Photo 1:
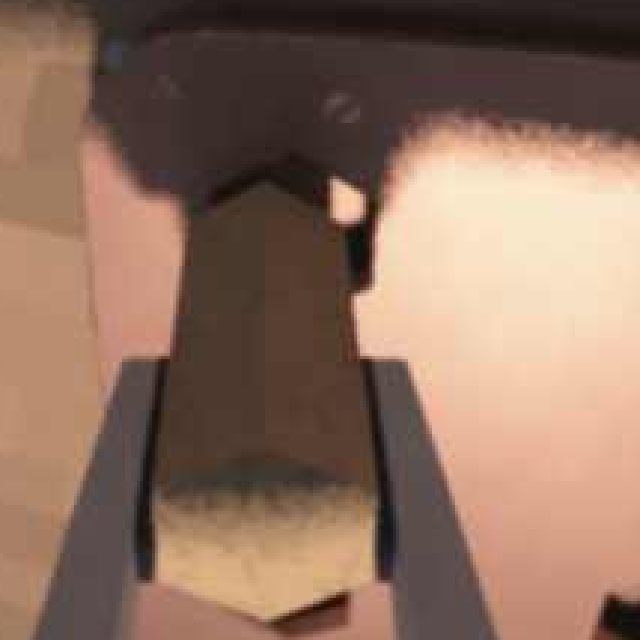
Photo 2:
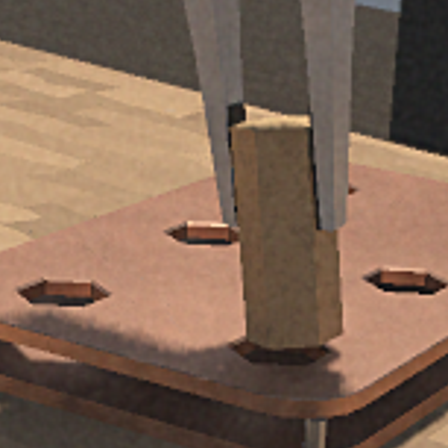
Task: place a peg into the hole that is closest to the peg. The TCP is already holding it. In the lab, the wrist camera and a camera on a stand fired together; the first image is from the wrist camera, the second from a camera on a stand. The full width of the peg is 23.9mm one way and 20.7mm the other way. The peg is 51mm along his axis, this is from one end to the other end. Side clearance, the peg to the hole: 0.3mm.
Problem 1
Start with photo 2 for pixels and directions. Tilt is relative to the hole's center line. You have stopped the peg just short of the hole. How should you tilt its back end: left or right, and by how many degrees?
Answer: Right, 7°
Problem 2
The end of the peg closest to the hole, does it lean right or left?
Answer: It leans right.
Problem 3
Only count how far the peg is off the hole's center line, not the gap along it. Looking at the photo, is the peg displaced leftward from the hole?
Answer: No
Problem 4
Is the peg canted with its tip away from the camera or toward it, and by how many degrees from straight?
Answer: Tip toward the camera, 5°
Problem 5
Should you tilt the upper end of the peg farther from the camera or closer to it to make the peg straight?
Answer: closer
